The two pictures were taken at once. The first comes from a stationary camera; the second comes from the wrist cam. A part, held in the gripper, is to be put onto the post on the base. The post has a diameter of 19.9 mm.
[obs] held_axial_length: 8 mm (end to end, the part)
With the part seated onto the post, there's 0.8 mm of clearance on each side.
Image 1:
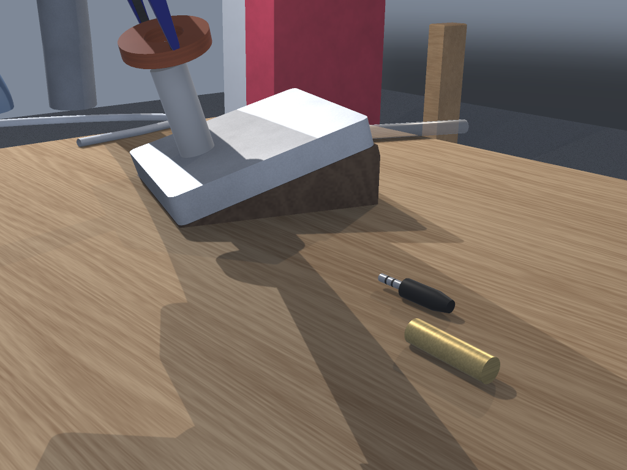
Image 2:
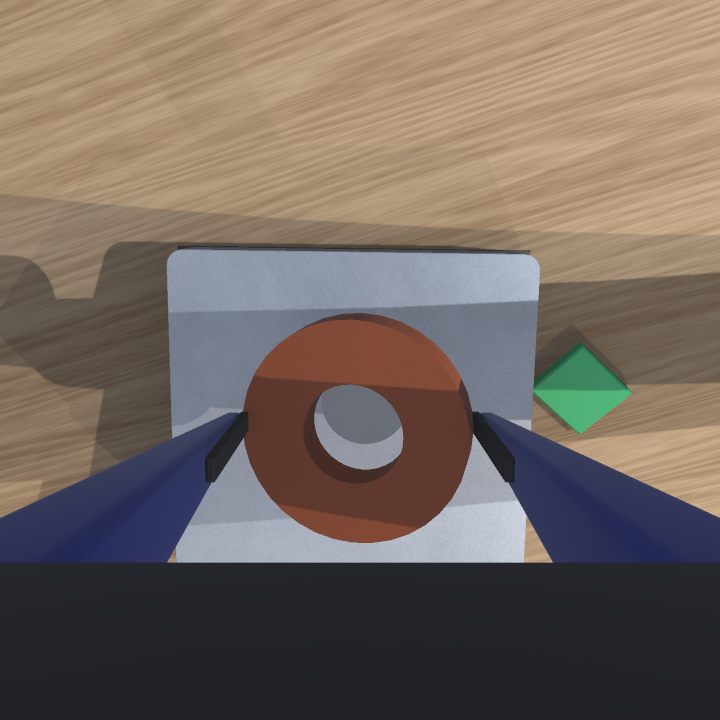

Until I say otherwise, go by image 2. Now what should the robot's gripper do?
Swing the part's tail end 13° right and 2° up in the image, pivoting on its leading end. Shift the part 0.9 mm right and 2.6 mm up in the image. Then guide it straight on.
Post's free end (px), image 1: (167, 65)
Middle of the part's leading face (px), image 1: (167, 48)
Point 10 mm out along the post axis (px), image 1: (161, 47)
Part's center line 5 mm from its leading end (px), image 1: (165, 39)
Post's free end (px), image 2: (365, 401)
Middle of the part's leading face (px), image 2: (361, 422)
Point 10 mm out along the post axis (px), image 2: (365, 413)
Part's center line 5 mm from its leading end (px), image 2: (356, 429)
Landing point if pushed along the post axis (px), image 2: (361, 412)
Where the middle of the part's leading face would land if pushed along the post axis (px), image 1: (172, 64)
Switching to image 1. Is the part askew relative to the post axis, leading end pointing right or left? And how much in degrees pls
Left, 5°
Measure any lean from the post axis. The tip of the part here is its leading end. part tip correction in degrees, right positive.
5
